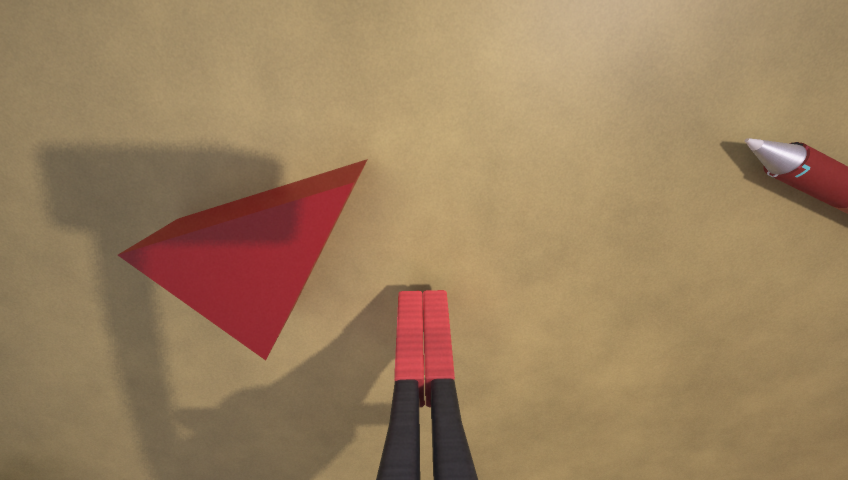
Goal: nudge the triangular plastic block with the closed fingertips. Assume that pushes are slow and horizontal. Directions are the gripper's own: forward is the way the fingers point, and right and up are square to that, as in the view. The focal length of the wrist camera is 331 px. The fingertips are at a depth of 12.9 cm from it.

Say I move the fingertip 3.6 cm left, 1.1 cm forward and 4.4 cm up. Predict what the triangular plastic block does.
It slides, and turns counterclockwise by about 35° (seen from above).

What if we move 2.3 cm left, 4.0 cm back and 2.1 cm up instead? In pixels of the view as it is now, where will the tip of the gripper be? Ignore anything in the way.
(335, 384)

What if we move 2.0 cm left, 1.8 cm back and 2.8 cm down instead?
(375, 388)

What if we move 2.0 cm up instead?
(422, 272)
